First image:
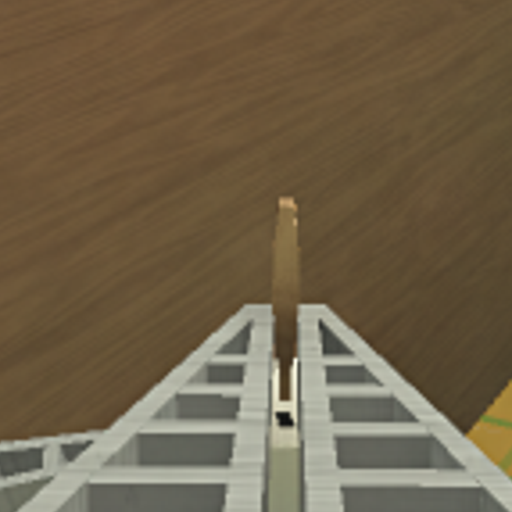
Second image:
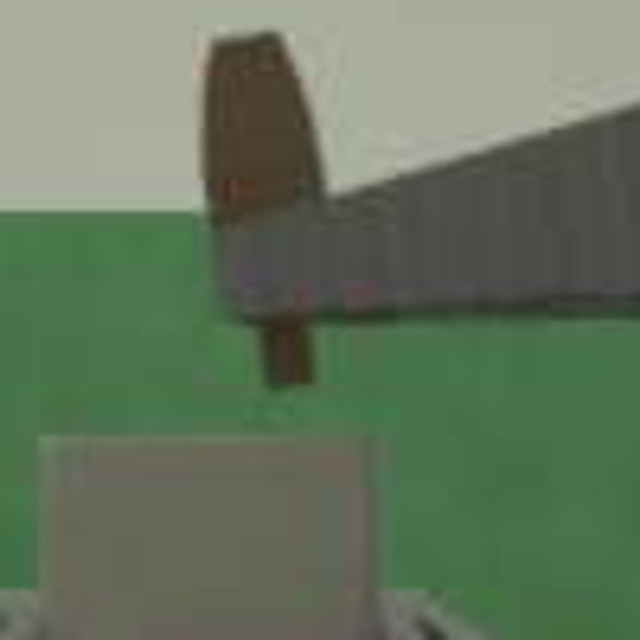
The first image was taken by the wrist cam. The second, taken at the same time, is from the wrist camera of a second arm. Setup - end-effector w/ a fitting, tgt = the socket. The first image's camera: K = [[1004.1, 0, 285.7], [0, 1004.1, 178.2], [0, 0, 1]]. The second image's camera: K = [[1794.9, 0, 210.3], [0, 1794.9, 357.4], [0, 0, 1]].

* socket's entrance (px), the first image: (285, 419)
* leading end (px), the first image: (284, 395)
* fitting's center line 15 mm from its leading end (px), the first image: (285, 289)
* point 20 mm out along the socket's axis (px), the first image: (288, 286)
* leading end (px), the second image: (291, 387)
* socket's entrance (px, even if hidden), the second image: (291, 439)
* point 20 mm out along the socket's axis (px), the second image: (289, 174)
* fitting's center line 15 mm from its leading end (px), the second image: (266, 190)
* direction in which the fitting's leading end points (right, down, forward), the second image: [0.12, 0.99, -0.10]
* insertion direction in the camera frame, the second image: [0.00, 1.00, -0.09]
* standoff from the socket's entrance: 3.9 mm
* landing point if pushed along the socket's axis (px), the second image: (291, 439)
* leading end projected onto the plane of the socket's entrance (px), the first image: (284, 420)
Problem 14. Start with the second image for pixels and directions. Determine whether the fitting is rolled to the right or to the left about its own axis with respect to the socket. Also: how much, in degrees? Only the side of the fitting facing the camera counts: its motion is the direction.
Unclear from this view: probably between 35° left and 3° left. I'd look again from closer, or from another side.
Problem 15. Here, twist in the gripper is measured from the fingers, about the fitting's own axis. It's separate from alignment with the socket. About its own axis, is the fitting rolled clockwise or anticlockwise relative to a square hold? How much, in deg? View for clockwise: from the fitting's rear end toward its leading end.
Hard to tell from this view: probably between 18° clockwise and 15° anticlockwise. A closer look or another angle would help.
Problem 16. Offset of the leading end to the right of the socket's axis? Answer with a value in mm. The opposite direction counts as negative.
0.0
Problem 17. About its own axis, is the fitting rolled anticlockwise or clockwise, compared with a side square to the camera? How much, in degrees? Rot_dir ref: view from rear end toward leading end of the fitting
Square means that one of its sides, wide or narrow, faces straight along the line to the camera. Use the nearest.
Unclear from this view: probably between 32° clockwise and 30° anticlockwise. A closer look or another angle would help.
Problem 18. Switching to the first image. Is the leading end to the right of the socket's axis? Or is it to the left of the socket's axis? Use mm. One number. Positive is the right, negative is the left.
-0.1
